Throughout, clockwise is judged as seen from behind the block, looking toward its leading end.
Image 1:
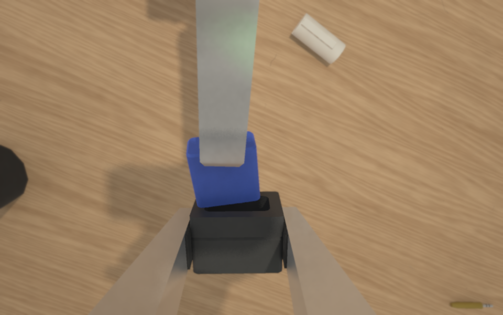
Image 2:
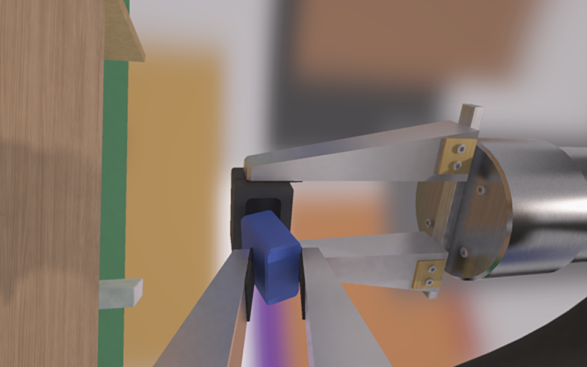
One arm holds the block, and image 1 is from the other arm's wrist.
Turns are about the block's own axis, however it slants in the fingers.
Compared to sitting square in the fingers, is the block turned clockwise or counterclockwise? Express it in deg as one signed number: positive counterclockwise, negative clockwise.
-2

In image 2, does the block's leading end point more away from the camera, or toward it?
away
